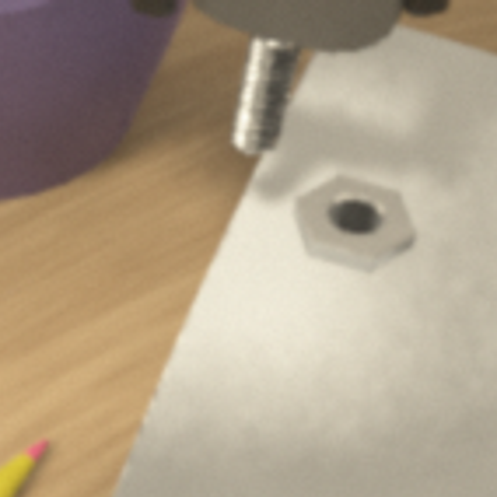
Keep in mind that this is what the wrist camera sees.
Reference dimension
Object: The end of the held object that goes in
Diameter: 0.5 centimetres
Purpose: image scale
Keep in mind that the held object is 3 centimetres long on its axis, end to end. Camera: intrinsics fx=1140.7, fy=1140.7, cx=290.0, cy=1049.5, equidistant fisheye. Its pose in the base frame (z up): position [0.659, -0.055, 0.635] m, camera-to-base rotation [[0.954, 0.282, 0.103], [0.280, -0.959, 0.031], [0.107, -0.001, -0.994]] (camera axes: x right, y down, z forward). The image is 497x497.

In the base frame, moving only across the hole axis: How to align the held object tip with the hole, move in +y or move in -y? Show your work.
Move right ≈ 12.1 mm, along [0.99, 0.15, 0.00]
Move away from the camera ≈ 1.8 mm, along [-0.15, 0.99, 0.00]
y: 12.1 × 0.15 + 1.8 × 0.99 = 3.6 mm
So: +y
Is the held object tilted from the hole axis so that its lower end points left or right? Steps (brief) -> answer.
Lower end at (254, 140)
10 mm back along its center line: (269, 74)
If it were straight, that would be at (263, 74)
The difference has a component of 5.5 px right
At about 10.45 px/mm, that's 5.5 / 10.45 = 0.5 mm
Its rear end leans asin(0.5 / 10) = 3° that way, so its lower end points left
So: Left
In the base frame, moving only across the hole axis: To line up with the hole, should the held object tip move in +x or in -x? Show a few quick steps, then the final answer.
Move right ≈ 12.1 mm, along [0.99, 0.15, 0.00]
Move away from the camera ≈ 1.8 mm, along [-0.15, 0.99, 0.00]
x: 12.1 × 0.99 + 1.8 × -0.15 = 11.7 mm
So: +x
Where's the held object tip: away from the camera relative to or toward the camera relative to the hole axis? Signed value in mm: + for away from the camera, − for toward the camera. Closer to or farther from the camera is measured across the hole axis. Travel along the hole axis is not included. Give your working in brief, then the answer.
Lower end at (254, 140), hole at (356, 214)
Gap along the axis ≈ 11.4 mm
Pushed straight in, it lands at (246, 207)
Its miss has a component of 10.7 px toward the camera
Scale that way ≈ 6.08 px/mm
Offset = 10.7 / 6.08 = 1.8 mm
So: -1.8
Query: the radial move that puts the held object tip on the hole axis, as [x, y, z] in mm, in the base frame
[11.7, 3.6, 0.0]
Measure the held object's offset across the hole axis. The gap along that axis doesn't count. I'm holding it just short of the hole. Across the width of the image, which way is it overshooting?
To the left.
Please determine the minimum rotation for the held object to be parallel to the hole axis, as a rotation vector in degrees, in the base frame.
[1, -3, 0]
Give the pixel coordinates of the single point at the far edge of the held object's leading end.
(258, 126)
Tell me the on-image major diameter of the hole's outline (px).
53
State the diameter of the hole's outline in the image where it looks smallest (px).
36
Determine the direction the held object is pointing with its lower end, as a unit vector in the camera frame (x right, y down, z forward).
[-0.16, 0.00, 0.99]
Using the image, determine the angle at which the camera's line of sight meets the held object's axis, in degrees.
46
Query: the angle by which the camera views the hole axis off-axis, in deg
43
